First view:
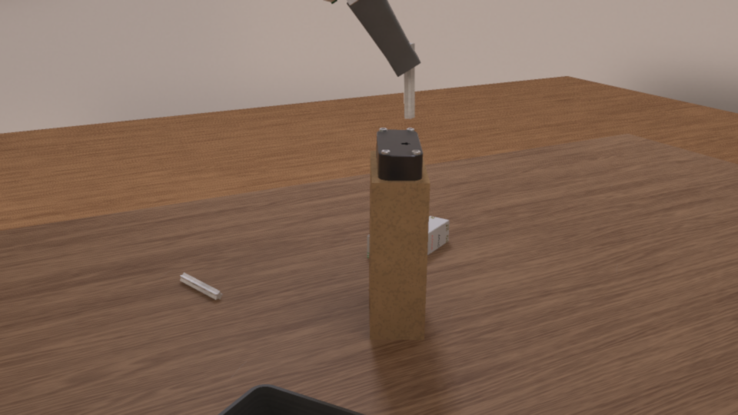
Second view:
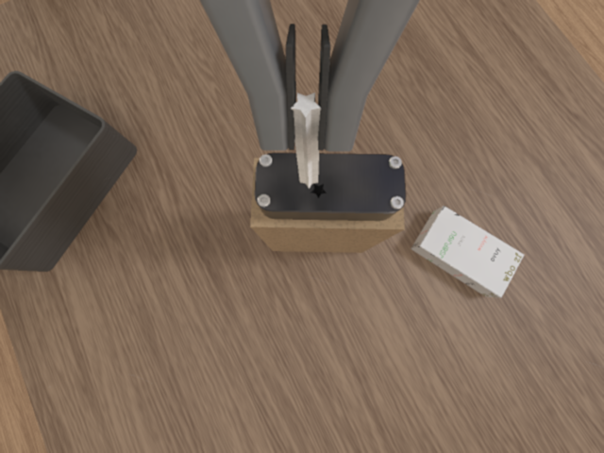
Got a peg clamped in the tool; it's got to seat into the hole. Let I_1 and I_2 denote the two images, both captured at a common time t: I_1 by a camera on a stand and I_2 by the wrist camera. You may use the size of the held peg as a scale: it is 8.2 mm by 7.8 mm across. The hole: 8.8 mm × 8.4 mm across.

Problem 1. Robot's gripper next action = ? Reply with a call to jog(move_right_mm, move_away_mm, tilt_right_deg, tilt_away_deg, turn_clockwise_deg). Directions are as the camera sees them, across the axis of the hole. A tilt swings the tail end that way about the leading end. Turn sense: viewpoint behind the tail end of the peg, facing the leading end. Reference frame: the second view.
jog(5.2, 2.4, 2, -2, 0)
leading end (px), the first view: (409, 117)
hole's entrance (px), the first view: (405, 143)
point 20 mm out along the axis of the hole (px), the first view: (406, 118)
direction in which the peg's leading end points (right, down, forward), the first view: [0.02, 0.93, 0.36]
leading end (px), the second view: (309, 179)
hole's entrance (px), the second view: (318, 190)
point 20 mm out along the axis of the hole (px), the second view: (320, 176)
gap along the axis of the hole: 22 mm
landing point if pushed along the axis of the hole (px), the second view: (308, 193)
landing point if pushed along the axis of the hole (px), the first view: (408, 145)

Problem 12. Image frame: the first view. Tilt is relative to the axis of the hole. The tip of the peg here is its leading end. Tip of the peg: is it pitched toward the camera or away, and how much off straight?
Away, 2°

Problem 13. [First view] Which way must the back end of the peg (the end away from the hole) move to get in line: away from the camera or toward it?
Away from the camera
